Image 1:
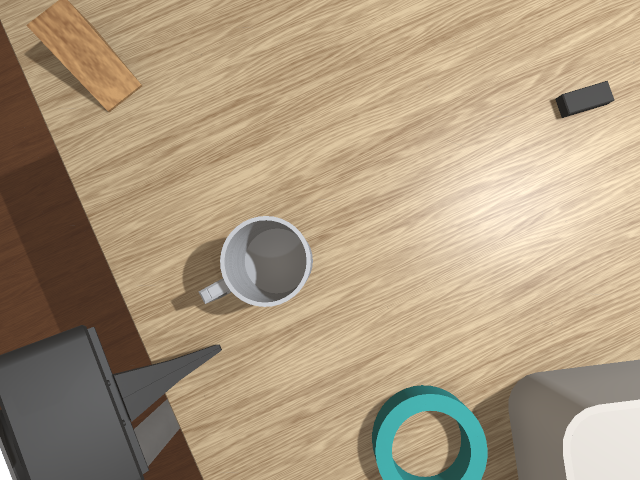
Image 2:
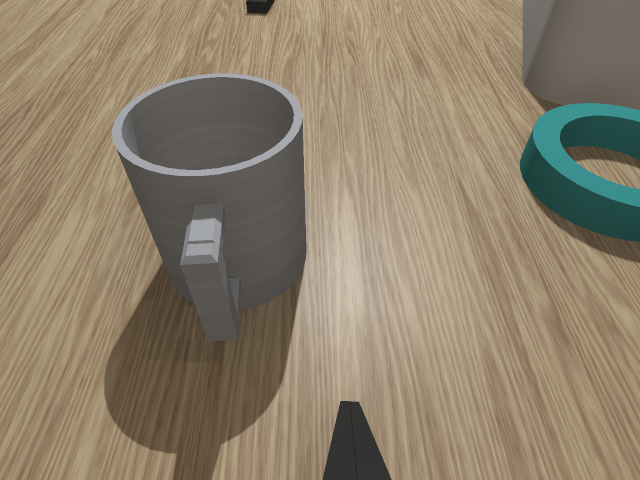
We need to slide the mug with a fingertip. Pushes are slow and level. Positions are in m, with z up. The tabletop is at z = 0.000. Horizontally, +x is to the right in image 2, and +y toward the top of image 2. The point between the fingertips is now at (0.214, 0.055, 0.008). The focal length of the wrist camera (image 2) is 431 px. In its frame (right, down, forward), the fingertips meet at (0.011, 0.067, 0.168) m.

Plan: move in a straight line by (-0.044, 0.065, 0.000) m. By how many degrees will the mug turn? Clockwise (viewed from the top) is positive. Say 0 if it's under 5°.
0

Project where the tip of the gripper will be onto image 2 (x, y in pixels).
(254, 278)

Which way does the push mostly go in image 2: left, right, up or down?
up

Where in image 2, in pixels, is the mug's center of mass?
(226, 213)

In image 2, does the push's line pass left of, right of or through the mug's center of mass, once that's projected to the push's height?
Through it
